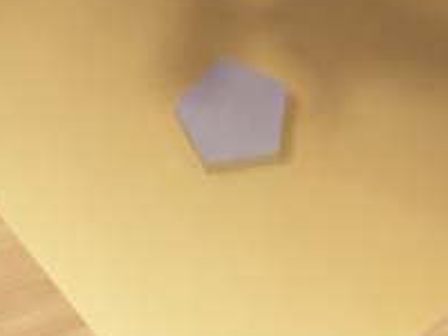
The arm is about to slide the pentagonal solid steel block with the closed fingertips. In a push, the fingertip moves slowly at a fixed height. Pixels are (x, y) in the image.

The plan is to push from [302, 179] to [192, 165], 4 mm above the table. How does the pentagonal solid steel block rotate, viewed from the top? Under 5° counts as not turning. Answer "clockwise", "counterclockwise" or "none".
clockwise

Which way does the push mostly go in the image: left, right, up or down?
left
